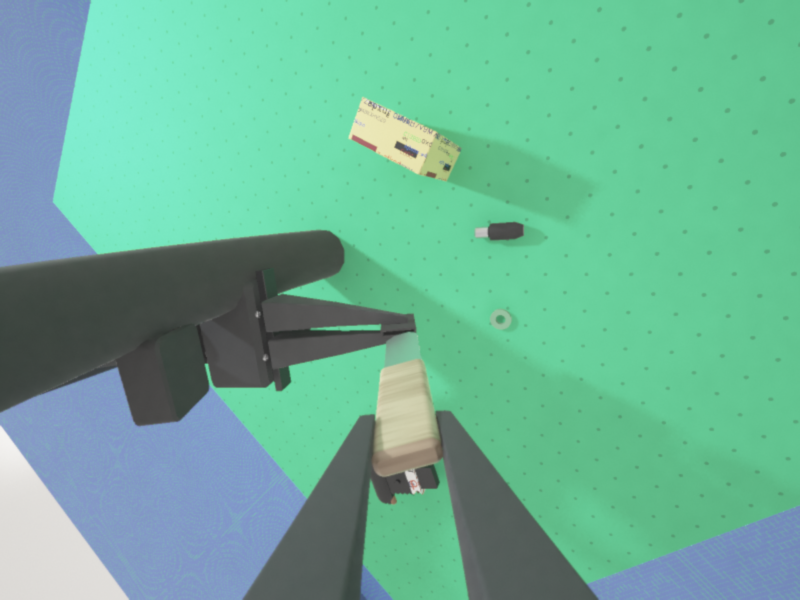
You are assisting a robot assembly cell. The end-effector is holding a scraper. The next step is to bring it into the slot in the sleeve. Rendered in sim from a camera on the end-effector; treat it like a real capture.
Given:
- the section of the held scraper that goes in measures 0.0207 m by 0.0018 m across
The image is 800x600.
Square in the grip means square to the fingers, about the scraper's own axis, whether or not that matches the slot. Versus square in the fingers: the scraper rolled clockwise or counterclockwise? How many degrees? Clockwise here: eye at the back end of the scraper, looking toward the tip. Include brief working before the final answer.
Across its tip, its midline runs from [394, 336] to [408, 332]
Square in the fingers, that would run from [394, 335] to [409, 334]
So it's rolled about 13° counterclockwise
Answer: Counterclockwise, 13 degrees
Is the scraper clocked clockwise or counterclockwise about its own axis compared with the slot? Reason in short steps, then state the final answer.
Across its tip, its midline runs from [394, 336] to [408, 332]
Matched to the slot, that would run from [394, 335] to [409, 334]
So it's rolled about 11° counterclockwise
Answer: Counterclockwise
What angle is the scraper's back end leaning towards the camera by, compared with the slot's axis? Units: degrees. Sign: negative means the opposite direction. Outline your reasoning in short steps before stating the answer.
If it were straight, the scraper would be seen about 18° from end-on
It's seen about 18° from end-on
Its back end leans 18 - 18 = 0°
Answer: 0
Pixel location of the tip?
[401, 334]
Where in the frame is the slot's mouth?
[398, 332]
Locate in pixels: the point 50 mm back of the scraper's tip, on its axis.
[402, 363]
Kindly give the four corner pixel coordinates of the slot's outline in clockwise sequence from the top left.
[382, 332], [413, 329], [414, 333], [383, 336]
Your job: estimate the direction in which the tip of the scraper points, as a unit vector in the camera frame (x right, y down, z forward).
[-0.03, -0.21, 0.98]
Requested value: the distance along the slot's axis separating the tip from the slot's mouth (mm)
5.4 mm
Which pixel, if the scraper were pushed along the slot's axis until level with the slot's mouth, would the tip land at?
[401, 332]
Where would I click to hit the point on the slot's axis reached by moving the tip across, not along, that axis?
[398, 335]
